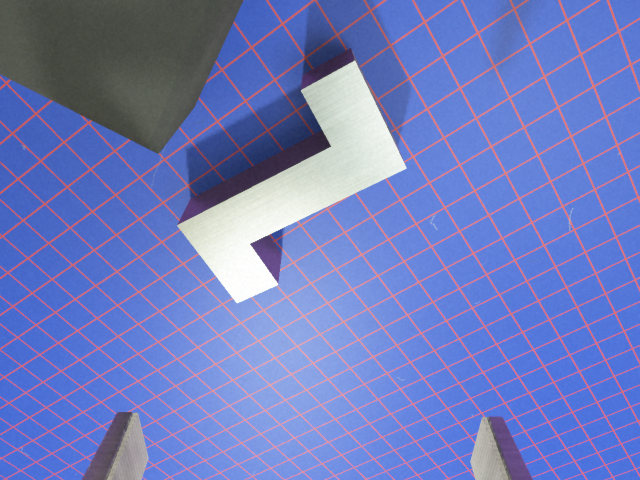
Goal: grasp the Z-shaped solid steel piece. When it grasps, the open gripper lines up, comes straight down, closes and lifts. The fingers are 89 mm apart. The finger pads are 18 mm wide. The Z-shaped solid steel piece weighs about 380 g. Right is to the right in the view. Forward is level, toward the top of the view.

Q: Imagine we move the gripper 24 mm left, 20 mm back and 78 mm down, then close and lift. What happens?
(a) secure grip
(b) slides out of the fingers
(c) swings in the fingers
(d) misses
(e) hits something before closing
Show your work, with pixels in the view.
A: Open fingertips: [150, 311] and [362, 314]
Their height above the table: 11 mm
Way in: clear.
Between the pads: nothing. They close 5 mm to the side of it.
Answer: d

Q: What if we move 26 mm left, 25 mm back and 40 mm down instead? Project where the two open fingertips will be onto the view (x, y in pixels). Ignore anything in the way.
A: [118, 388] and [364, 391]

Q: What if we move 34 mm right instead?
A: [271, 435] and [601, 439]

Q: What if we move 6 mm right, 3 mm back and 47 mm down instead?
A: [202, 328] and [455, 331]

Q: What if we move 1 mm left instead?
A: [139, 435] and [471, 439]
